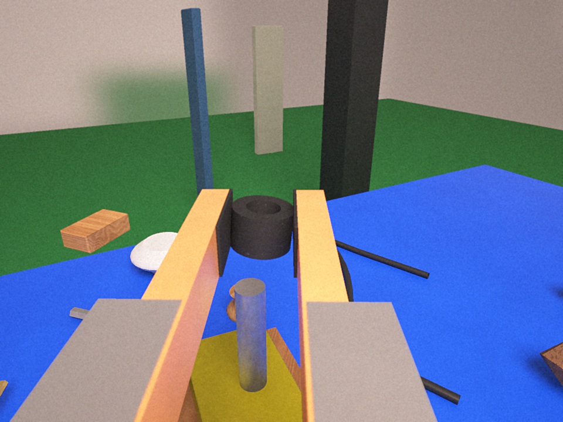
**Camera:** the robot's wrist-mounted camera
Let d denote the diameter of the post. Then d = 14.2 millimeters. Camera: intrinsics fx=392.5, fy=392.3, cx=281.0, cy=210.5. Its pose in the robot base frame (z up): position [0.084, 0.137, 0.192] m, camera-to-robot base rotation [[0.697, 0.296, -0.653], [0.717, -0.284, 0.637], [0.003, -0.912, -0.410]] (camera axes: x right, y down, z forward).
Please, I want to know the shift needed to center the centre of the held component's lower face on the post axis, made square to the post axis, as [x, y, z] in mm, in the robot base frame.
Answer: [2.4, -8.9, 0.0]
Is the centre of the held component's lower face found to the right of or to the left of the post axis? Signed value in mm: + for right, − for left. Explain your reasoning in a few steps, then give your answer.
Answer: Bottom at [260, 244], post at [249, 286]
Gap along the axis ≈ 17.4 mm
Pushed straight on, it lands at [261, 276]
Its miss has a component of 11.5 px right
Scale that way ≈ 2.17 px/mm
Offset = 11.5 / 2.17 = 5.3 mm
So: 5.3
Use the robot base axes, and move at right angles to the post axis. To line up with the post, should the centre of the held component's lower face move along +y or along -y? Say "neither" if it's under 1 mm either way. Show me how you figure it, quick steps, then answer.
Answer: Move right ≈ -5.3 mm, along [0.64, 0.77, 0.00]
Move to the far side ≈ -7.6 mm, along [-0.77, 0.64, 0.00]
y: -5.3 × 0.77 + -7.6 × 0.64 = -8.9 mm
So: -y
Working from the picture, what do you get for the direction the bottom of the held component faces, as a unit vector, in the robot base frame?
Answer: [-0.06, -0.07, -1.00]
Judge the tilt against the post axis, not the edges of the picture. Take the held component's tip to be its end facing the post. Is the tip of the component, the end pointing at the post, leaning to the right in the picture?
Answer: No
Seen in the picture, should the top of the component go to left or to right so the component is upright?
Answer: left
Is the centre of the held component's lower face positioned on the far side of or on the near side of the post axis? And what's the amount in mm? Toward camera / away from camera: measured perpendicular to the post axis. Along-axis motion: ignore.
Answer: Far side, 7.6 mm
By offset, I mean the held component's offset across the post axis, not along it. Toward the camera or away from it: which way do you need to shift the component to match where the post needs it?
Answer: Toward
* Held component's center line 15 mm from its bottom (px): [262, 214]
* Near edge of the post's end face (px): [249, 296]
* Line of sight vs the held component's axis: 61°
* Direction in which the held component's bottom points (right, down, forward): [-0.10, 0.91, 0.40]
